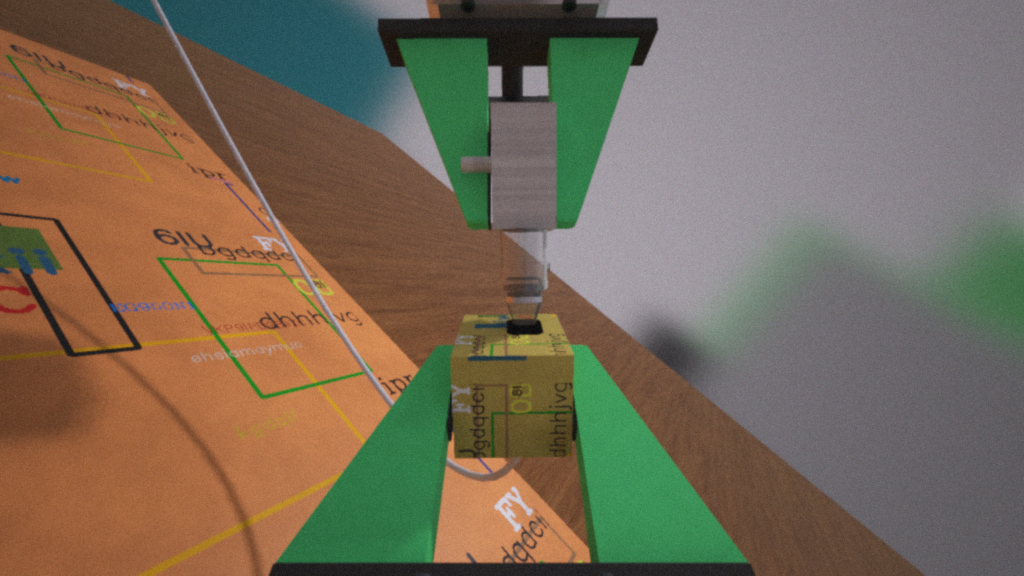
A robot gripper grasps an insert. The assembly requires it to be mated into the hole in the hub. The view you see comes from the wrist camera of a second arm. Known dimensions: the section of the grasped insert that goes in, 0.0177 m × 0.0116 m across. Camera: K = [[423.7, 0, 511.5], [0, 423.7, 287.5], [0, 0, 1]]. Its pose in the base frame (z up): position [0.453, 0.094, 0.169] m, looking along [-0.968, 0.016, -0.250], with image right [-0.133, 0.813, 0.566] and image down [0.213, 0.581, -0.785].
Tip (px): (523, 322)
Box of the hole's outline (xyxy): [506, 318, 543, 335]
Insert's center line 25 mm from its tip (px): (523, 248)
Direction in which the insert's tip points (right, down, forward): [0.01, 1.00, 0.09]
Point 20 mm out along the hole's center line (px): (524, 268)
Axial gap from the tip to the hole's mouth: 1 mm
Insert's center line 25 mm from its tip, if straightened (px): (523, 249)
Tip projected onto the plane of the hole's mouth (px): (523, 324)
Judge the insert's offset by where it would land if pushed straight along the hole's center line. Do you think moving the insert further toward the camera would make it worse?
No
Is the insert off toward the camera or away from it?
away
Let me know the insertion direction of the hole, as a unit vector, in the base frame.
[0.00, 0.58, -0.82]
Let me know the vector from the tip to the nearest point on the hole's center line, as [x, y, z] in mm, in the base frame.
[1.7, 0.3, 0.2]
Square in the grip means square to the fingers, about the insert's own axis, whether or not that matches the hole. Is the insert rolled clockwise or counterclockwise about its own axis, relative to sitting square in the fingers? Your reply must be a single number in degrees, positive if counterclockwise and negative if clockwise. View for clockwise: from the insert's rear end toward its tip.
0
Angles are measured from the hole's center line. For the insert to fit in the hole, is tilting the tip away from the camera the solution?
Yes
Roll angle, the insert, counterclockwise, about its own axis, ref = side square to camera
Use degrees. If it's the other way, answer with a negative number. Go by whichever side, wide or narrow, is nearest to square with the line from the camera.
2
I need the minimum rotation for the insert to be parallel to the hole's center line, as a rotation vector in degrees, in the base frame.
[-1, 6, 4]
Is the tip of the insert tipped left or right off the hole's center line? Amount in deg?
0 degrees
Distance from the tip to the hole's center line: 2 mm
